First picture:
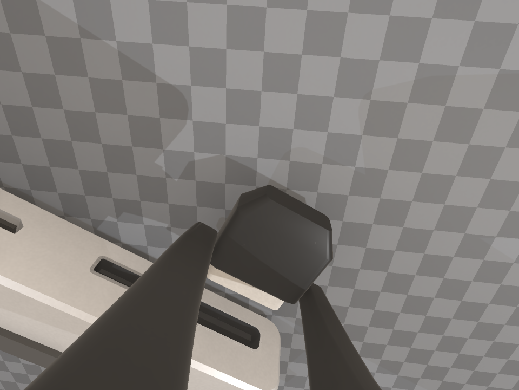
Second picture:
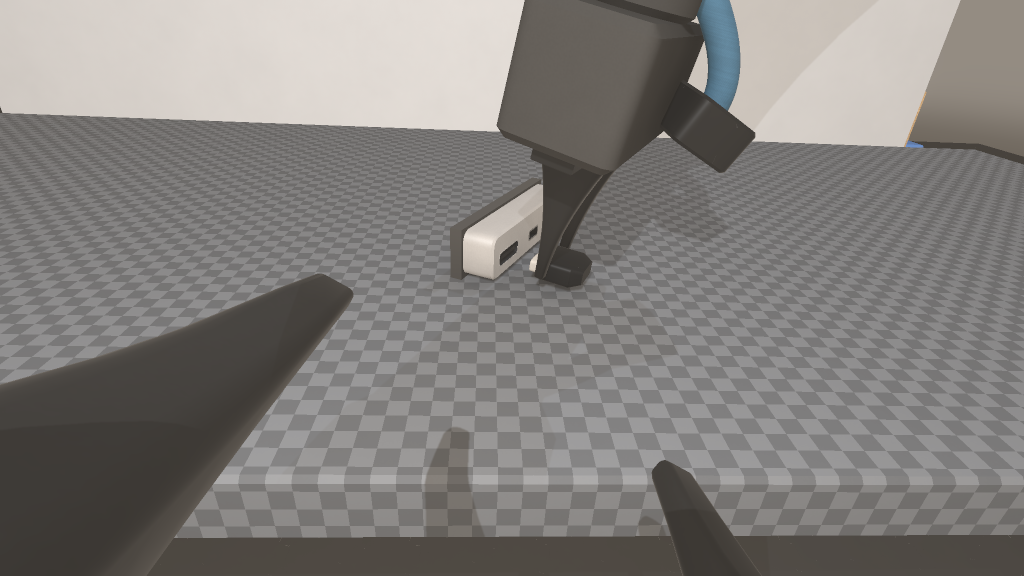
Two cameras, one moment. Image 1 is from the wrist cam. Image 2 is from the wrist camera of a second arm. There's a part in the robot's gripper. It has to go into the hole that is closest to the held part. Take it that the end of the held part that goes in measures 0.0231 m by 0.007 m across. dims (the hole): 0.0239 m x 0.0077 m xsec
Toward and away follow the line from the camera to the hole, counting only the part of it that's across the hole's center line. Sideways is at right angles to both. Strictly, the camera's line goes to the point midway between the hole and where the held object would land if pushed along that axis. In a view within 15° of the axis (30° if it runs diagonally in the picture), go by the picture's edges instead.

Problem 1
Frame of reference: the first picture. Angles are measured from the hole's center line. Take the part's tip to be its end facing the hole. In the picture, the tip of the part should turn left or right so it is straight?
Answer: left

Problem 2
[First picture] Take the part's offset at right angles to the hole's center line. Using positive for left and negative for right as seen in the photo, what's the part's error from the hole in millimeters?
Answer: +3.3 mm

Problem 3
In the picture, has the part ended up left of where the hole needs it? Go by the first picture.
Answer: Yes

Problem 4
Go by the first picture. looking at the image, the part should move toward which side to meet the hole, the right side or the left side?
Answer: the right side

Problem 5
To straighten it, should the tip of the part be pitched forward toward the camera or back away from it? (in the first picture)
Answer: The tip should be pitched back away from the camera.
